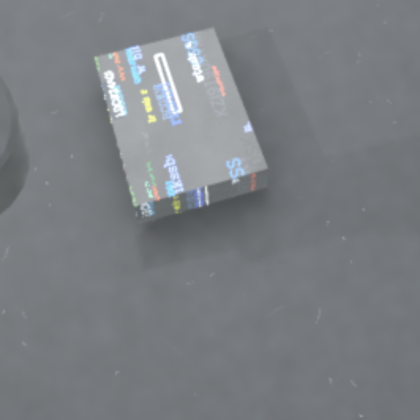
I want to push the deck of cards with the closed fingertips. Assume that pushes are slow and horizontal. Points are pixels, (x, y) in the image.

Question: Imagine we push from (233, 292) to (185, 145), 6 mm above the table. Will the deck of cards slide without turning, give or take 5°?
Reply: Yes
